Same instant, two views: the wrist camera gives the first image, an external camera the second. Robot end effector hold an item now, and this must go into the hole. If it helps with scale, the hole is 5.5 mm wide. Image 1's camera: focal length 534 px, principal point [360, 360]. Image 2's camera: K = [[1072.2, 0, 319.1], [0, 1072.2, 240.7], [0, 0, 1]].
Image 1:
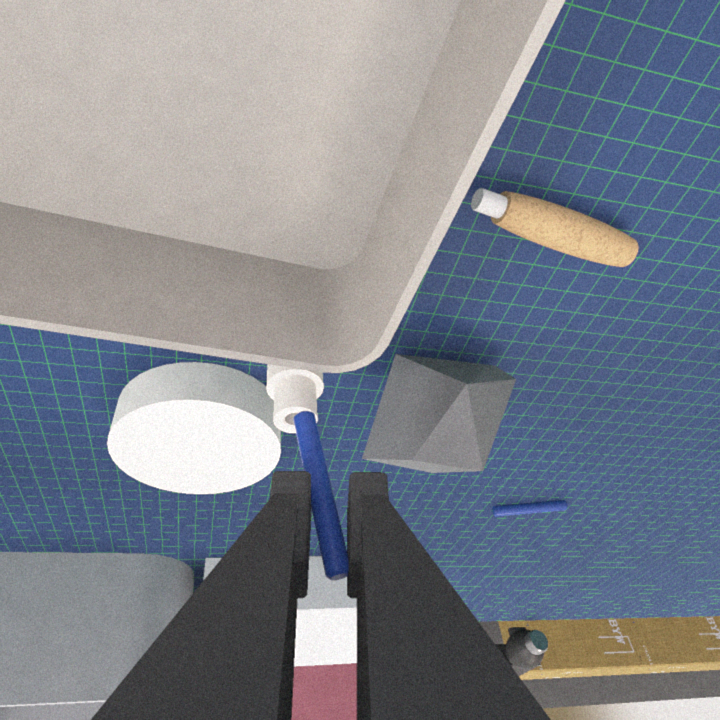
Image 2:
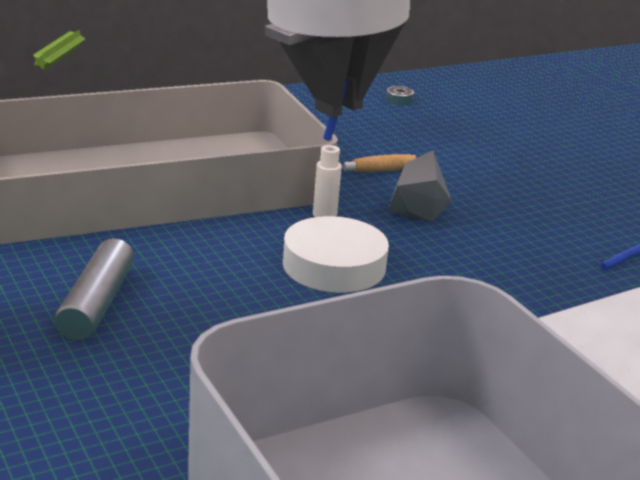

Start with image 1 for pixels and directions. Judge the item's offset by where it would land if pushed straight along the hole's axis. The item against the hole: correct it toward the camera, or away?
away

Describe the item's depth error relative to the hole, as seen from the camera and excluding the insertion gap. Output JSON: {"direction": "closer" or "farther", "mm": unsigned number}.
{"direction": "closer", "mm": 6.4}

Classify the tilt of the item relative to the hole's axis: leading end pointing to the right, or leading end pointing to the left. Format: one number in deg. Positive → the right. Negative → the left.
-9

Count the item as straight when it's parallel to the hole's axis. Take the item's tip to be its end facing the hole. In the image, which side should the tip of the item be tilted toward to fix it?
Right

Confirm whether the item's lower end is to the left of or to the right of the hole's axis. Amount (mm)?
2.0 mm right

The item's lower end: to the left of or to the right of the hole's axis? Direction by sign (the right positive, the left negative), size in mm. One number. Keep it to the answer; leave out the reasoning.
2.0

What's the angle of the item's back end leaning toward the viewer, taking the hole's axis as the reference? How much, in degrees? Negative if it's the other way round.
-5

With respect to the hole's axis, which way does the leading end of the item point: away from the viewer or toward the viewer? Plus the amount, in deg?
5° toward

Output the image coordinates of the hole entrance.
[295, 420]

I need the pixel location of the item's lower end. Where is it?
[303, 414]

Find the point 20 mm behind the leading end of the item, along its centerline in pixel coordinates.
[320, 490]

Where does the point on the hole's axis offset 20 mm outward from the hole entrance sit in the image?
[296, 490]

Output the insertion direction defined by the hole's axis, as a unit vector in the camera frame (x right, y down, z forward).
[-0.09, -0.73, 0.68]

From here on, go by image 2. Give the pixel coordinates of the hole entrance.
[330, 148]

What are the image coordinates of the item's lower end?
[326, 139]

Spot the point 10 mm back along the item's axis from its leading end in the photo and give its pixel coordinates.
[331, 124]

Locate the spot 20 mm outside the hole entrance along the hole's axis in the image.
[333, 117]

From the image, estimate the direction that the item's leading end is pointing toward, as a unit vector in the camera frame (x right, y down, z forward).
[-0.26, 0.86, 0.44]

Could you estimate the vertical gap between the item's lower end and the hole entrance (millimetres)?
3.2

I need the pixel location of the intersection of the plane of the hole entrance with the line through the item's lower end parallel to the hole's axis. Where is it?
[326, 144]

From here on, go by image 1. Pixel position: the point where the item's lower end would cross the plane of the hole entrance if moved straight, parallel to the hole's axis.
[303, 404]

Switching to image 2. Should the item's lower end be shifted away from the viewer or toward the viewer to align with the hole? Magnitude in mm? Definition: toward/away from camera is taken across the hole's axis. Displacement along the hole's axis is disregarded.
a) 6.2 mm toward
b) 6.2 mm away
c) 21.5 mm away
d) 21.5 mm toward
a
